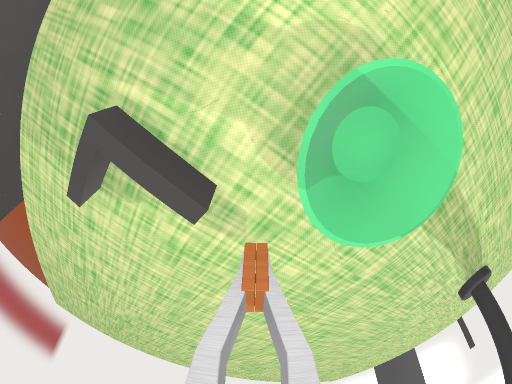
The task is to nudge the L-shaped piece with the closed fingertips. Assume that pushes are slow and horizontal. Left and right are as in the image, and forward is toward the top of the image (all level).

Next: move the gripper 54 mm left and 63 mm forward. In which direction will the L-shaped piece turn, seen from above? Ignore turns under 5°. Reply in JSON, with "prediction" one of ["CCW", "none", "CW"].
{"prediction": "CCW"}
